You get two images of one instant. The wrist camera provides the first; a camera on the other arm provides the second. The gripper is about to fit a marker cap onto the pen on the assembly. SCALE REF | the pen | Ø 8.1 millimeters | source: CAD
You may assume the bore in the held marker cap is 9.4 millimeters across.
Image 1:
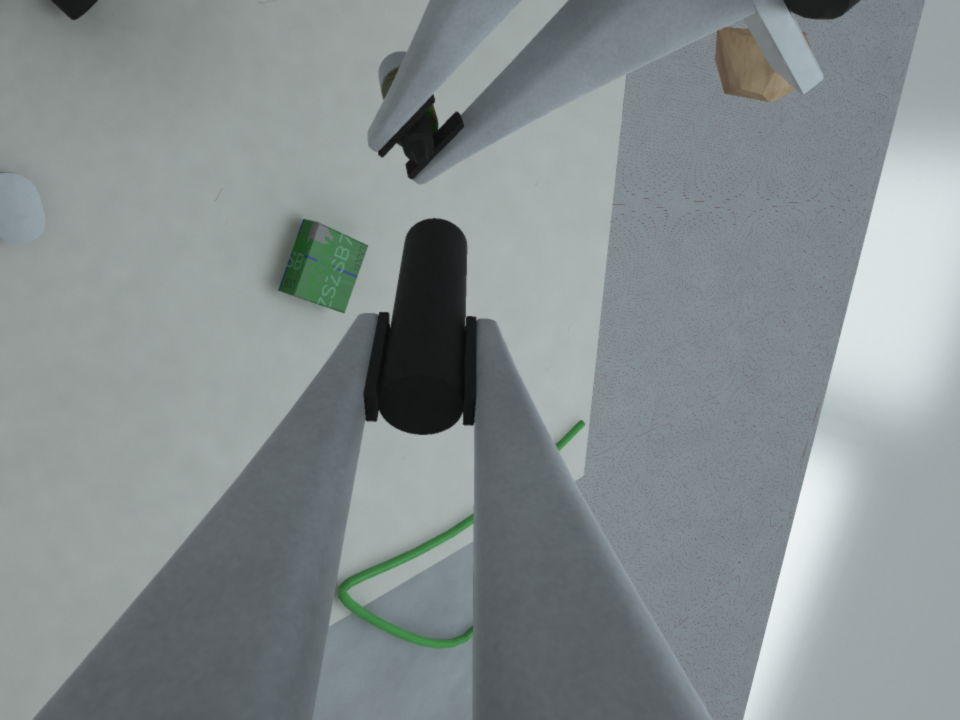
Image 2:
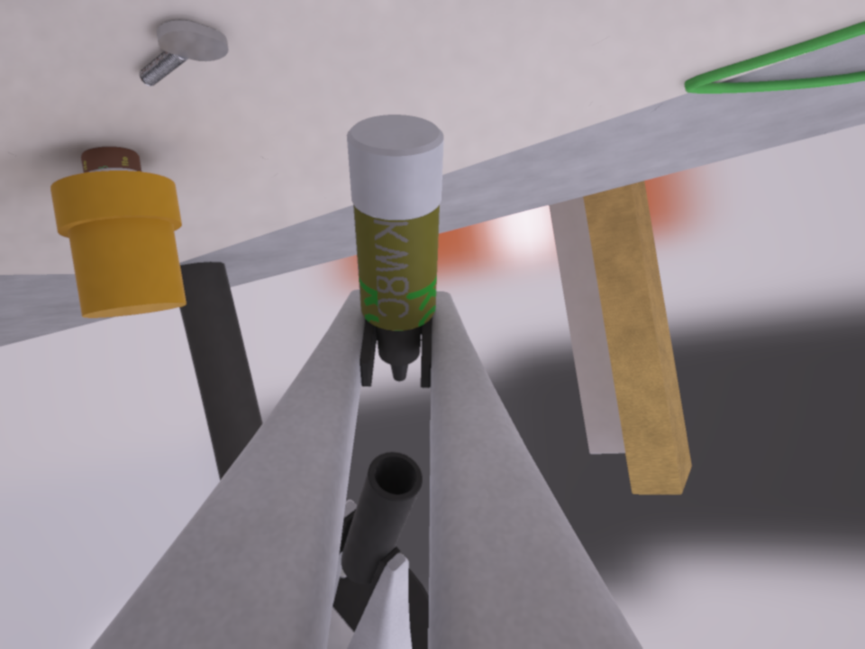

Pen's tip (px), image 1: (422, 162)
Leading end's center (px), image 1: (436, 245)
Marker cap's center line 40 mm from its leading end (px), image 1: (422, 388)
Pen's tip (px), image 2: (399, 376)
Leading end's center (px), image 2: (395, 475)
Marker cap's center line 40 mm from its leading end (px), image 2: (365, 555)
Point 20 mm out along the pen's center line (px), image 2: (400, 445)
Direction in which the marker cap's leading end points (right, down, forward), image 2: [0.24, -0.70, -0.67]
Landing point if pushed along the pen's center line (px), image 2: (392, 374)
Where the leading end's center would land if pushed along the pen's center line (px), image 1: (416, 160)
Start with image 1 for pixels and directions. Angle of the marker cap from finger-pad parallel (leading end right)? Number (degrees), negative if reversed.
0
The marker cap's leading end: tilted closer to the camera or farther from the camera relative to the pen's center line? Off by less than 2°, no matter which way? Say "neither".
Farther
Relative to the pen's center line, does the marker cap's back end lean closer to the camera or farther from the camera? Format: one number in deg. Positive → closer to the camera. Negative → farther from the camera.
9
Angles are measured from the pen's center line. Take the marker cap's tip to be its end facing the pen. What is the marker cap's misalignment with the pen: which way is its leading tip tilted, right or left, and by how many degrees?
Right, 9 degrees
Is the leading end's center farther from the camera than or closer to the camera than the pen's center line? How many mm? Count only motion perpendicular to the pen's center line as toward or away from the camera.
Closer, 0.7 mm
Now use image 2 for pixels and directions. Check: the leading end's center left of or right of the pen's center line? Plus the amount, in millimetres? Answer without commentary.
Left, 1.2 mm
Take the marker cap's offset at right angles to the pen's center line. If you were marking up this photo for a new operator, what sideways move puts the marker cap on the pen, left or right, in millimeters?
Right, 1.2 mm
